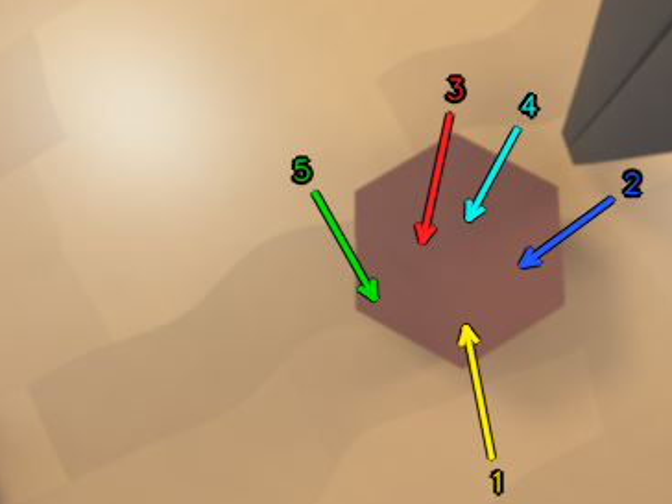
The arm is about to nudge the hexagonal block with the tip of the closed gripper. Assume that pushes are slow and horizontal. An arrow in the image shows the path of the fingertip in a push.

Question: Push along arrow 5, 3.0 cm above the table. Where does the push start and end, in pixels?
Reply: From [315, 193] to [374, 297]

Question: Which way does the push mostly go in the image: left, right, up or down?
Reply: down

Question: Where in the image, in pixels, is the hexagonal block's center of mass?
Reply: [453, 254]

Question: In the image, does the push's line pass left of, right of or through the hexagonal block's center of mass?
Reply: Left of it

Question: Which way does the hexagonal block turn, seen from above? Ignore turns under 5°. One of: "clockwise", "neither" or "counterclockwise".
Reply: counterclockwise
